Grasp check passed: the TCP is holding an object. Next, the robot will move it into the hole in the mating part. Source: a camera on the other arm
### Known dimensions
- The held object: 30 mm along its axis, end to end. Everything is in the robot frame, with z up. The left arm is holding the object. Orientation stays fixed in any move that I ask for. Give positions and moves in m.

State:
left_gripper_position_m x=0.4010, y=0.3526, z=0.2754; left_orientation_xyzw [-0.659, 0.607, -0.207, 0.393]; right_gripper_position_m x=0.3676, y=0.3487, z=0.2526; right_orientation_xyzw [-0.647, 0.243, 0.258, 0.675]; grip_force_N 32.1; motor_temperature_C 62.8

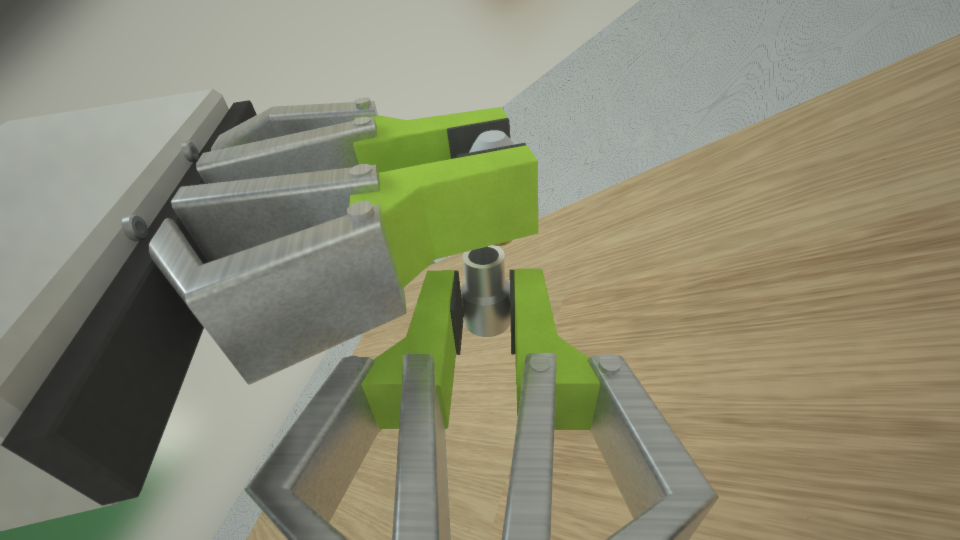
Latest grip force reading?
32.1 N

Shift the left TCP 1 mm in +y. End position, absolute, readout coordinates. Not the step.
x=0.4010, y=0.3536, z=0.2754
